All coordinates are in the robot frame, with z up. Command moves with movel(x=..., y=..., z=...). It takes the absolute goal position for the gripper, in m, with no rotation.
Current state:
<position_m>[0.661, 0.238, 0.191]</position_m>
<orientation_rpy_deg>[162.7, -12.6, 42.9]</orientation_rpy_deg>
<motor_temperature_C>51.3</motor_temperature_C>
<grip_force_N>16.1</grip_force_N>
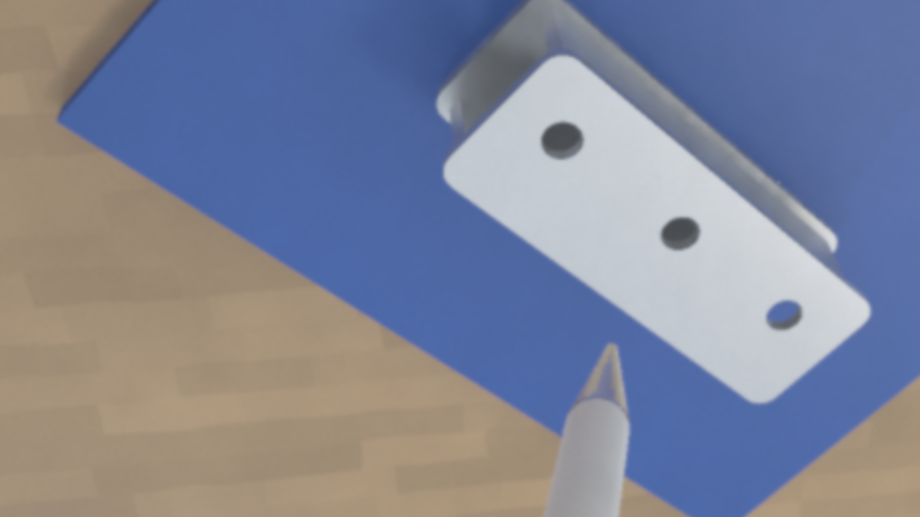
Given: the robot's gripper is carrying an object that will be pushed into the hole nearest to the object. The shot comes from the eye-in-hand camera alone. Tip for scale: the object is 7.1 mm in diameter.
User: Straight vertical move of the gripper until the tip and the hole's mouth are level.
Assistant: movel(x=0.661, y=0.238, z=0.121)
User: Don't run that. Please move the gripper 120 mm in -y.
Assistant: movel(x=0.661, y=0.118, z=0.191)
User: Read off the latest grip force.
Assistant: 16.1 N
